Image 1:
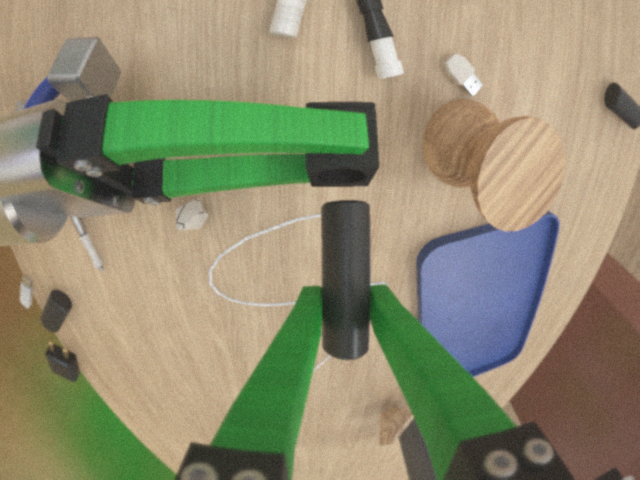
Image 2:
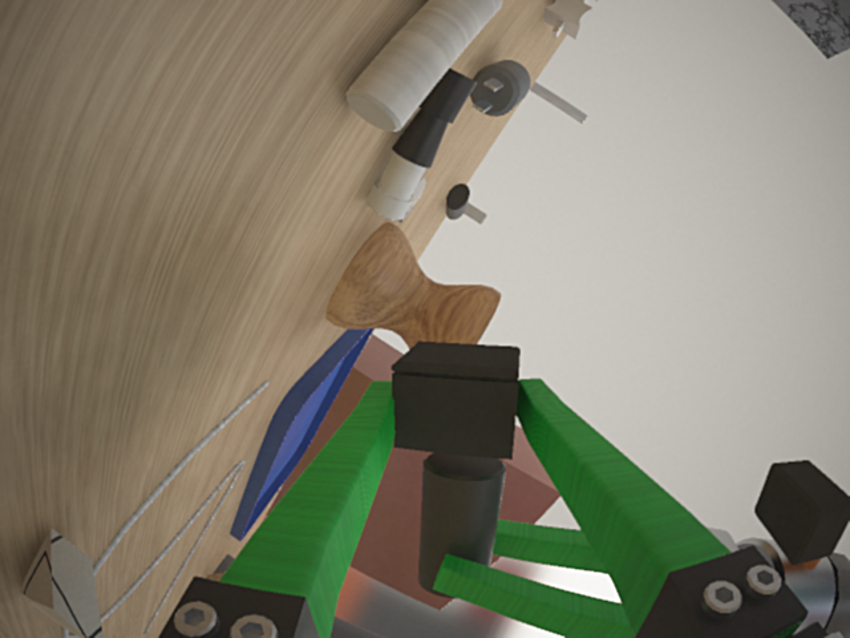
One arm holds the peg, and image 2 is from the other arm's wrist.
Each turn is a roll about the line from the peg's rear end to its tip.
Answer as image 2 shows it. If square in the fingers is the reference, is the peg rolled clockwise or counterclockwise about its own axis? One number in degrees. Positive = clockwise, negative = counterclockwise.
-5
